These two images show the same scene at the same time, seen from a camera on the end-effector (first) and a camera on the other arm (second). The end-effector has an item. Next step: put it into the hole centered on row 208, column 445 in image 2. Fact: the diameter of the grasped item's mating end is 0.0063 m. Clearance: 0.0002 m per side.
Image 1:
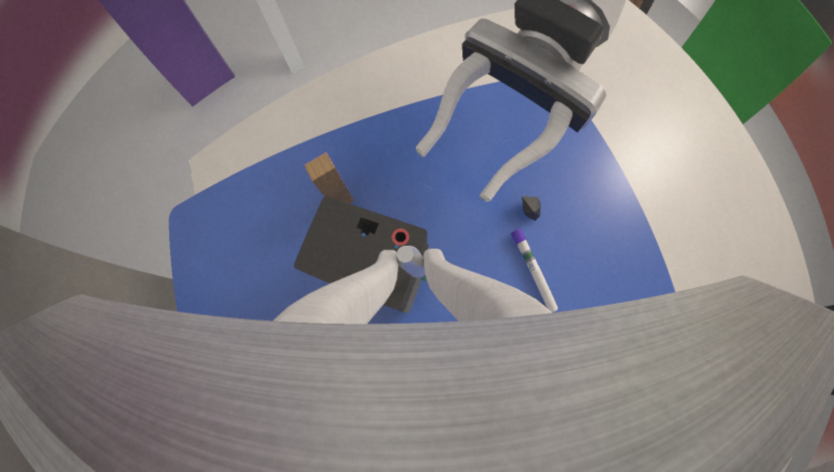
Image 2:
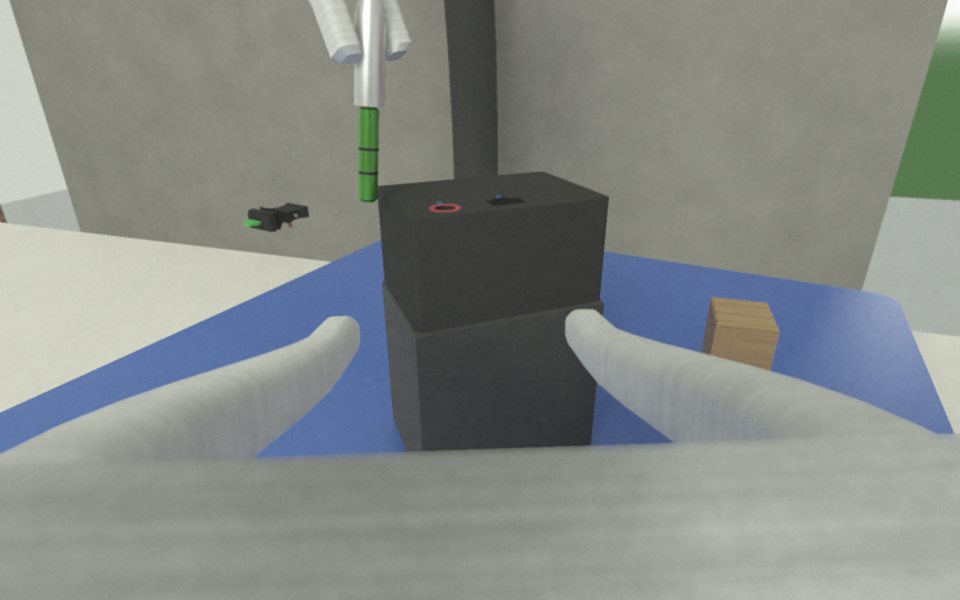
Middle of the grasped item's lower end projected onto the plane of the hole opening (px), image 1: [425, 276]
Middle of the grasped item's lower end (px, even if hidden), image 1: [425, 276]
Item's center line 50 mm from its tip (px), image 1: [410, 260]
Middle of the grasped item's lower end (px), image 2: [367, 201]
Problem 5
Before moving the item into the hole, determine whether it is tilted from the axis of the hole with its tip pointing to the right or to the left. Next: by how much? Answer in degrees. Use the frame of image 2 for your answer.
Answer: Left, 5 degrees
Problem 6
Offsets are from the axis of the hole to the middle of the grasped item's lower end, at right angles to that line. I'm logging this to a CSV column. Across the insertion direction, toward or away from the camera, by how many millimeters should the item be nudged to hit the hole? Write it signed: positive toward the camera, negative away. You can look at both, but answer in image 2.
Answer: 11
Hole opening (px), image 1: [400, 236]
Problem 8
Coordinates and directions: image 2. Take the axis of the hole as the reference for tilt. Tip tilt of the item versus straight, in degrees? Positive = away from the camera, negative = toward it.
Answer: -4°
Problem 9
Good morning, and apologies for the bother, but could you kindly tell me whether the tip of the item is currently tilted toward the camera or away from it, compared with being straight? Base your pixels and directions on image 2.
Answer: Toward
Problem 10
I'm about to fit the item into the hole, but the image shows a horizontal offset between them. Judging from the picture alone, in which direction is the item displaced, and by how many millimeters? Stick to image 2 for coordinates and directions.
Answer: Left, 25 mm.
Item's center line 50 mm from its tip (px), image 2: [370, 36]
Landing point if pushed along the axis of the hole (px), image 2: [368, 202]
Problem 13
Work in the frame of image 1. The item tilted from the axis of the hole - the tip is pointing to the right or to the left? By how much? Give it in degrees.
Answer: Right, 7 degrees
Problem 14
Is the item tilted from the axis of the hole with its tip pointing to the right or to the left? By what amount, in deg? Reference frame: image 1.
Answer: Right, 7 degrees
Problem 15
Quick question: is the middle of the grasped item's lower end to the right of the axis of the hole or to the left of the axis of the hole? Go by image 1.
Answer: Right
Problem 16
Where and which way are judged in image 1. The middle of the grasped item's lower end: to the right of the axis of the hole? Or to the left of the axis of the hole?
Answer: Right
